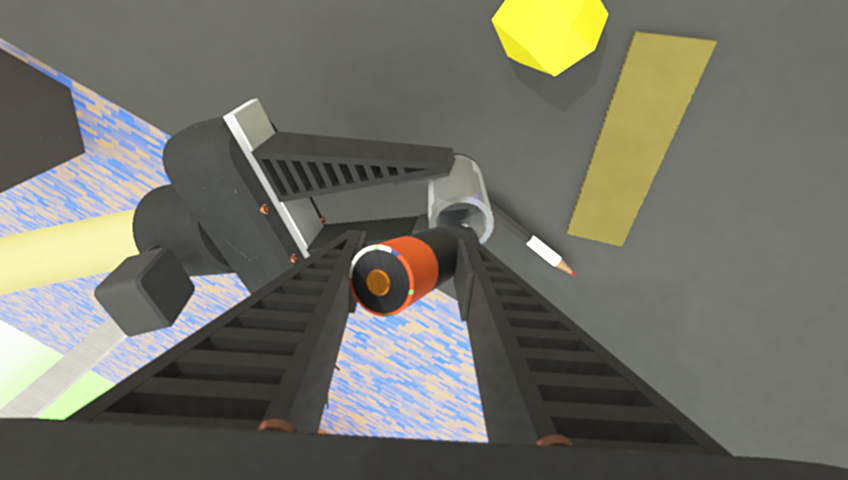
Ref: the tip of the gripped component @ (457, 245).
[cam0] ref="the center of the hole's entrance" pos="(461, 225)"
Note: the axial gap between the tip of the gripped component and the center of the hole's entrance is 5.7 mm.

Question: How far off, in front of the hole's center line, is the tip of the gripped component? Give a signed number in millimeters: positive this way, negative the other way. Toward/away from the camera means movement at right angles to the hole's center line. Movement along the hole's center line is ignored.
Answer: -6.5
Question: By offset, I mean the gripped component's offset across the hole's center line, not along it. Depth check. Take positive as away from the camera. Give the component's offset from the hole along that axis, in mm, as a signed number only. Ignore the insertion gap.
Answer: +6.5
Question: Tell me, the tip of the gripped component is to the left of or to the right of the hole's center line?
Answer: left
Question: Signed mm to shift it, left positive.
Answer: -2.8 mm
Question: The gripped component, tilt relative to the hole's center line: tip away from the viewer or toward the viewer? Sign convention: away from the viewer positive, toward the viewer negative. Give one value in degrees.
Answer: 29
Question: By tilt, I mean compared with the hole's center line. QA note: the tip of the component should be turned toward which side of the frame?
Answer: Left
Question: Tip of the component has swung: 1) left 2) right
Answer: 2
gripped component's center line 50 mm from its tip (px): (409, 267)
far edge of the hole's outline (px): (463, 246)
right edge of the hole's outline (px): (487, 221)
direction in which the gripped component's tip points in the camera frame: [0.39, -0.14, 0.91]
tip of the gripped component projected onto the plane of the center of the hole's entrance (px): (456, 238)
